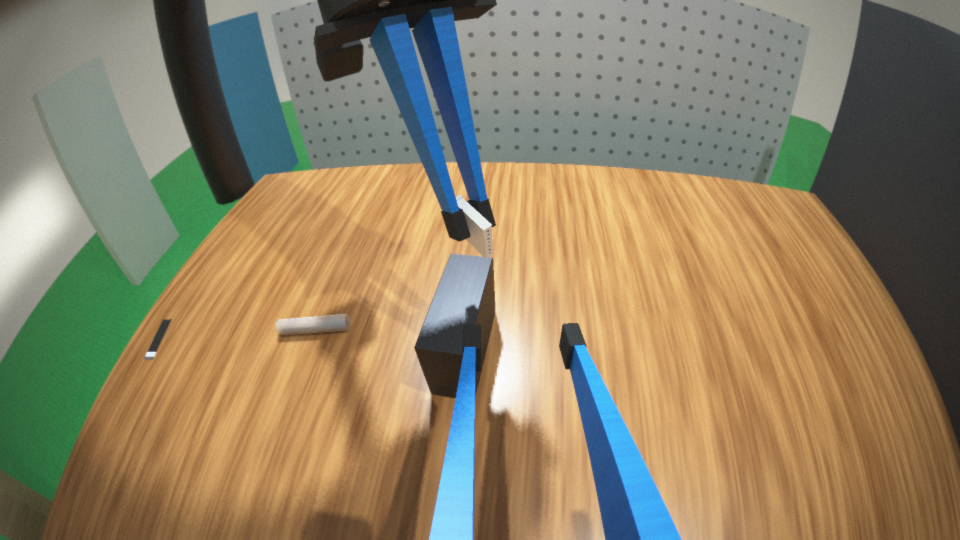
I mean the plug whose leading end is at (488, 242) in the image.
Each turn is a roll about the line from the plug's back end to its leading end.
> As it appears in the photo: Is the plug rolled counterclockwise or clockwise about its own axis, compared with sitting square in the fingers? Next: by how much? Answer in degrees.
5 deg counterclockwise

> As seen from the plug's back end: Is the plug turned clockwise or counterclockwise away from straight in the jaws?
Clockwise
